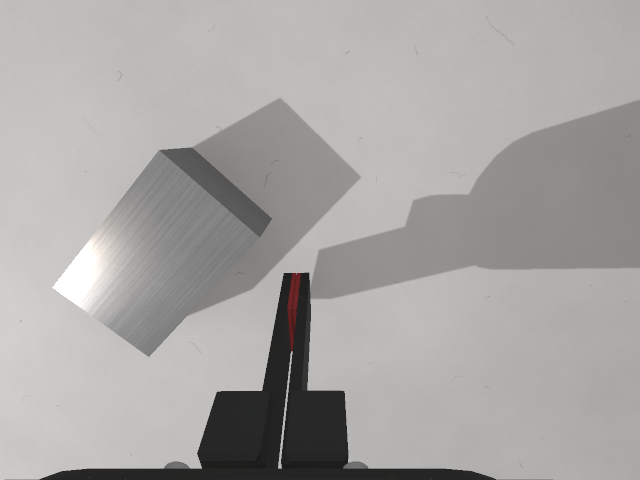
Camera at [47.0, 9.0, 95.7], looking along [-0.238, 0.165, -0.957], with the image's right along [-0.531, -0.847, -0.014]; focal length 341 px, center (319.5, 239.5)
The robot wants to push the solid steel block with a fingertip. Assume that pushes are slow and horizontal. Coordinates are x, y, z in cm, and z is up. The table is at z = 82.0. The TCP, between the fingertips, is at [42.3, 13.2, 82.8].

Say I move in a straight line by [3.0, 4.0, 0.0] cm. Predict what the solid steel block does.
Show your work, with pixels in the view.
The push goes from [298, 293] to [176, 283].
In the view, it goes mostly left.
The center of mass is at [170, 250]. Projected to the push's height, it's at [176, 246].
The push's line passes below the center of mass.
Pushing left, below the center of mass, turns it clockwise.
Answer: It slides, and turns clockwise by about 20° (seen from above).

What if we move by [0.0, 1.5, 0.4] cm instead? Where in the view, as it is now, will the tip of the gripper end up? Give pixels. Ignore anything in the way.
[265, 315]

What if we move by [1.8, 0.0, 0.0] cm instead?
[273, 259]

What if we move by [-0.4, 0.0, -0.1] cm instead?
[303, 300]

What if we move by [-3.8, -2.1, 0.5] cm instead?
[388, 345]

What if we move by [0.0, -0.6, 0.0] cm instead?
[311, 285]
